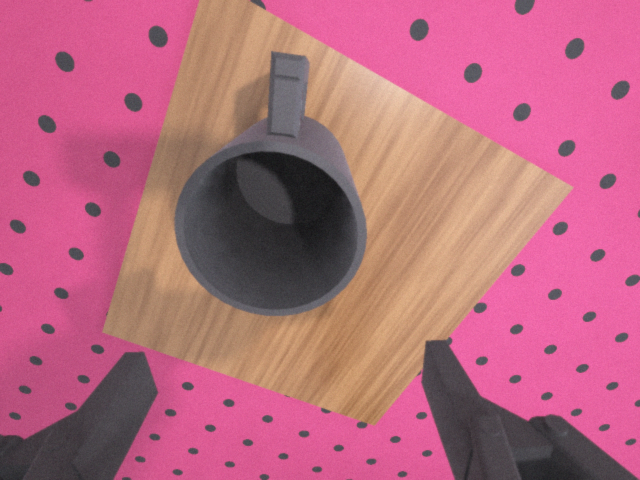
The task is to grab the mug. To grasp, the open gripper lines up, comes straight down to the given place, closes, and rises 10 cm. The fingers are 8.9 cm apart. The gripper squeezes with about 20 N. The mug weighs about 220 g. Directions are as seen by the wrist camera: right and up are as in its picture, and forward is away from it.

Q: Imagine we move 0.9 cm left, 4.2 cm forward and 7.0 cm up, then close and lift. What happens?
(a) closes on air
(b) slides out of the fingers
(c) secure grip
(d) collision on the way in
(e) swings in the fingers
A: c
